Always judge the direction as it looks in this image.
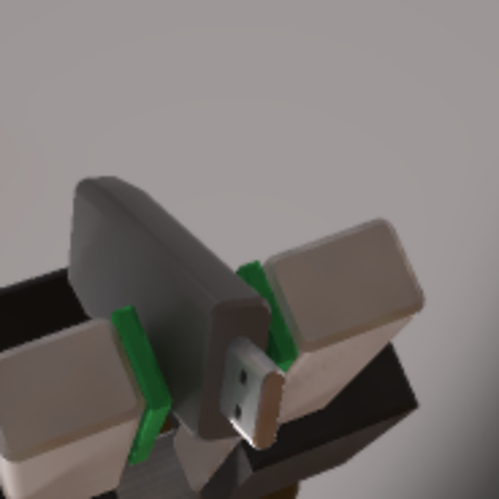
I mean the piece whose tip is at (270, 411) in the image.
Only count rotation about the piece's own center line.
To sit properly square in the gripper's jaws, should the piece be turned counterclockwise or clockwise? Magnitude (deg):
Counterclockwise, 18.7°
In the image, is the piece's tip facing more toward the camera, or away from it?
Toward
